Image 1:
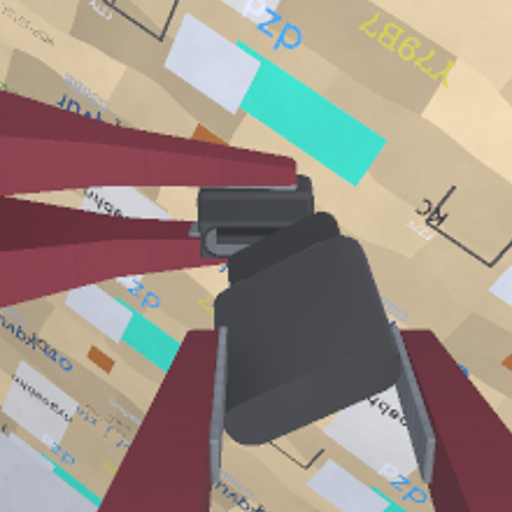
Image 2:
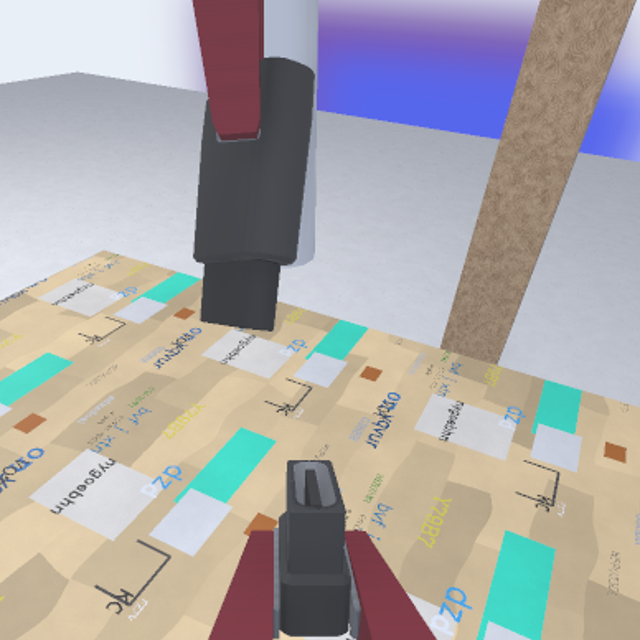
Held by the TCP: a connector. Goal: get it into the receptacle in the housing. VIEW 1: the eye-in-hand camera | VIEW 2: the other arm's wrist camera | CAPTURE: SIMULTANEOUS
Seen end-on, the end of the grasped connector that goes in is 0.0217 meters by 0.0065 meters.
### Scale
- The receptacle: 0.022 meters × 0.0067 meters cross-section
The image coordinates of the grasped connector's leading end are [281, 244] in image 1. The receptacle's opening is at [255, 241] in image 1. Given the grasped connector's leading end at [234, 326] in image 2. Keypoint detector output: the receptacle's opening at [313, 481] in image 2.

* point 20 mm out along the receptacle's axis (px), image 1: [253, 290]
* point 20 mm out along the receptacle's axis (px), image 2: [316, 373]
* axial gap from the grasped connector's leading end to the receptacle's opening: 27.4 mm
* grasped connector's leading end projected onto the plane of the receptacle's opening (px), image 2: [236, 471]
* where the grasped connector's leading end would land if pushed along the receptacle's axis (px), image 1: [279, 182]

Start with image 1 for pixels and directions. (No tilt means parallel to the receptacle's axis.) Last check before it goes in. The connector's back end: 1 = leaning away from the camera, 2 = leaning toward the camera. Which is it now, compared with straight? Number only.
1

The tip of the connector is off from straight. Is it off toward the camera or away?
toward

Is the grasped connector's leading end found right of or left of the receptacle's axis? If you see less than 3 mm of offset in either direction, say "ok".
right

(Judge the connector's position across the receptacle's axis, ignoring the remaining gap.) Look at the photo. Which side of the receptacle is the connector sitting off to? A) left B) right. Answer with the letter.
B

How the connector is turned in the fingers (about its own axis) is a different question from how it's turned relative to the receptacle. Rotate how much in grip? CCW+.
-29°

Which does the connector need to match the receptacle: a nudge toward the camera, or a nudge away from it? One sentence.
It needs a nudge away from the camera.

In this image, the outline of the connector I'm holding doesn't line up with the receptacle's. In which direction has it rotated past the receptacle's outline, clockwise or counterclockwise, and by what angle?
Counterclockwise, 29°.

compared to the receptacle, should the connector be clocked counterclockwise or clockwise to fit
clockwise

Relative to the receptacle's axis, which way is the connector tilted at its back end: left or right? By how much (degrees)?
right, 5°

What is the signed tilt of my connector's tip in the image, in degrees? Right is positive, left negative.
-5°
